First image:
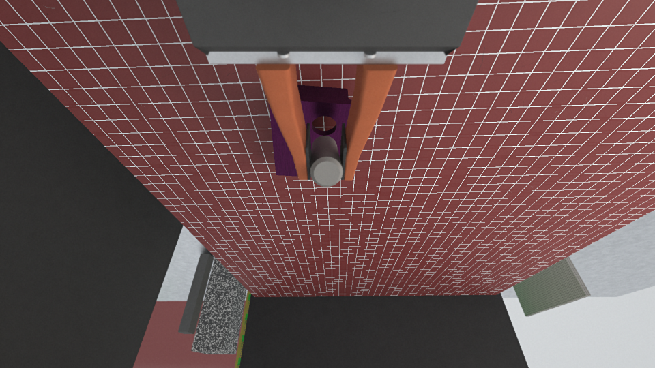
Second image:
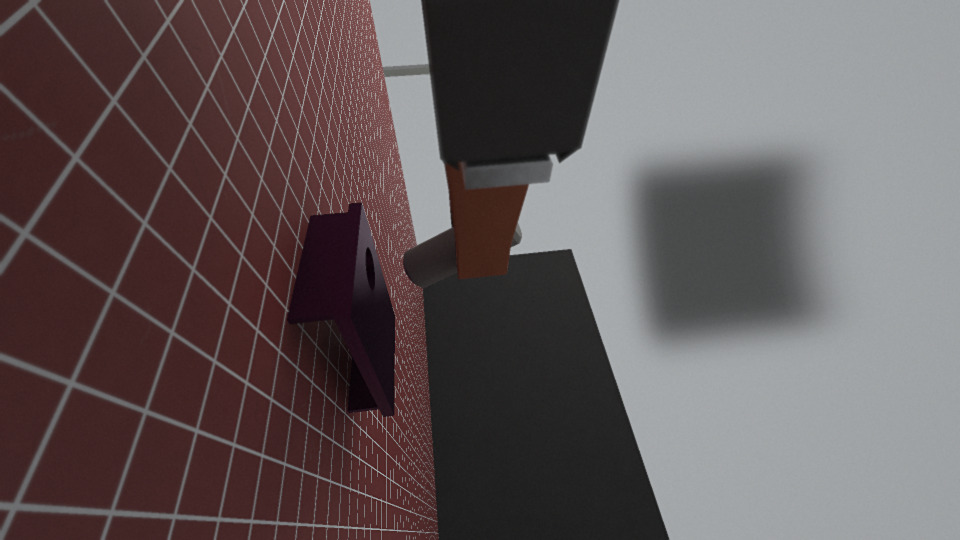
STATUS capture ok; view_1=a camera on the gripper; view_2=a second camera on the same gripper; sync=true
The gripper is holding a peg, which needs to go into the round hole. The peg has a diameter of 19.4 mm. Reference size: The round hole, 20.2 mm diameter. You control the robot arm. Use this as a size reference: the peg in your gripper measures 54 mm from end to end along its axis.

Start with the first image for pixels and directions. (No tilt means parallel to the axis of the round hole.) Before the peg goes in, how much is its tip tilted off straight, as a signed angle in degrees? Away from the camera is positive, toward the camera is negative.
+29°
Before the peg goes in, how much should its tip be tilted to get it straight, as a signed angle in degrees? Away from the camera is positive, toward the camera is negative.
-29°
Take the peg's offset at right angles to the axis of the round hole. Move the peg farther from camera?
No
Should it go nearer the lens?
Yes
